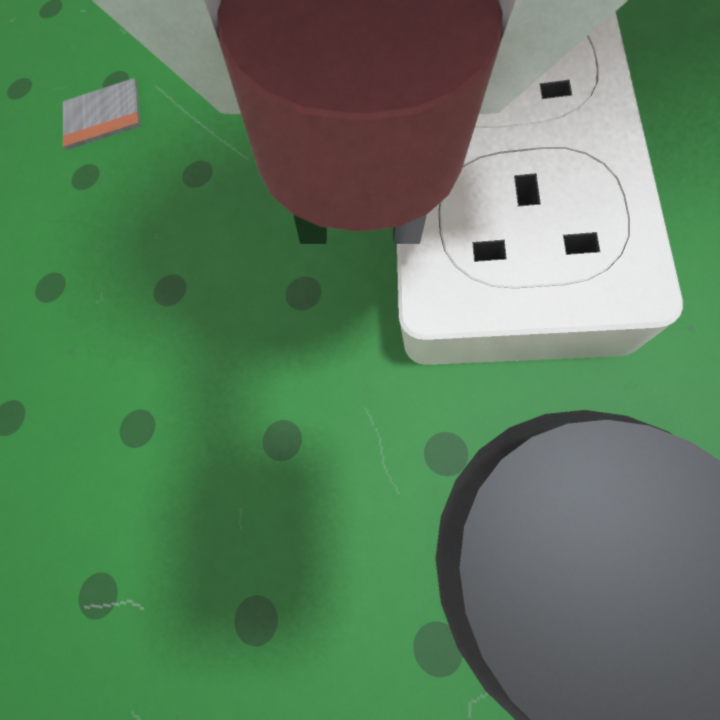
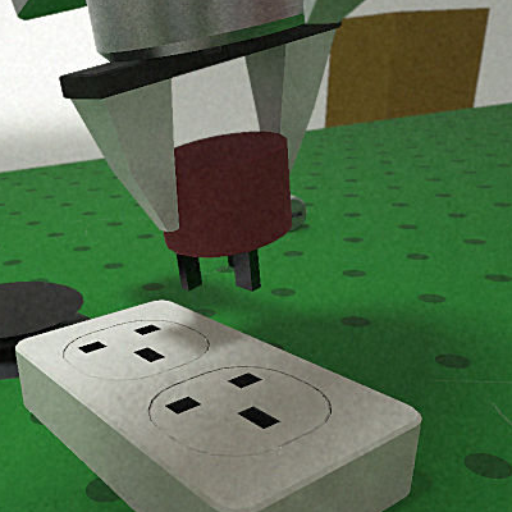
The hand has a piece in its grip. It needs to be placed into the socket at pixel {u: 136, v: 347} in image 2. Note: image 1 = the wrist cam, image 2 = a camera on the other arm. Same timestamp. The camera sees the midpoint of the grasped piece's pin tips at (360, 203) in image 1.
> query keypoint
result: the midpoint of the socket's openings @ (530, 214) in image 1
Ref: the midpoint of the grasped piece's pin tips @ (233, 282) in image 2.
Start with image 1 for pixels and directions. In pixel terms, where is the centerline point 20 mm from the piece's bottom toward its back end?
(360, 141)
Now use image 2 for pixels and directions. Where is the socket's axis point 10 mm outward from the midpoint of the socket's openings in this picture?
(134, 318)
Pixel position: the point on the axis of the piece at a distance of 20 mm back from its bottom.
(227, 227)
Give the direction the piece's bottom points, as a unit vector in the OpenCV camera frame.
[0.19, 0.85, 0.50]
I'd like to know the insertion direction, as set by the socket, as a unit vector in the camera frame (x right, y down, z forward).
[0.06, 0.90, 0.43]
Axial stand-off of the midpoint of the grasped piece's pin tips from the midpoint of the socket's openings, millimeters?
11.9 mm
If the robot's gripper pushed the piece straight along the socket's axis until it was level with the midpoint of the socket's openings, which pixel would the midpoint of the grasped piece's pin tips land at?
(233, 314)
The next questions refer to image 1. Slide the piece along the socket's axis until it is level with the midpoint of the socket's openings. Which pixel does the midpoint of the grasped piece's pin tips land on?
(366, 231)
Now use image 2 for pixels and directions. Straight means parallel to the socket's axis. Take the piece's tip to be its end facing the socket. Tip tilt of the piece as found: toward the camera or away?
As found, the tip is tilted 6° away from the camera.
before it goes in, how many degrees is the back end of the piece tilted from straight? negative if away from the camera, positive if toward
+6°
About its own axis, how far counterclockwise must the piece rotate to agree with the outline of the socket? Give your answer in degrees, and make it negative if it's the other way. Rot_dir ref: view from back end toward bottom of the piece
0
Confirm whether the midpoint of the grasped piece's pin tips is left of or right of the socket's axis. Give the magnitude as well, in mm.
33.2 mm right
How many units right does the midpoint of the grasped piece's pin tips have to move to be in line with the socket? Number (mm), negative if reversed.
-33.2
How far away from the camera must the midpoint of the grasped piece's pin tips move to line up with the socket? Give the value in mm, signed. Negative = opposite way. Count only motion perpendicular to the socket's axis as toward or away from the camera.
-26.1
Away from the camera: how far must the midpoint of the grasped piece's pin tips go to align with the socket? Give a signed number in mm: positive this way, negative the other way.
-26.1
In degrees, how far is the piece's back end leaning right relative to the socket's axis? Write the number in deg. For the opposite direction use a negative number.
-7
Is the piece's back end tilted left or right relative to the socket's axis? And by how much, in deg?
7° left
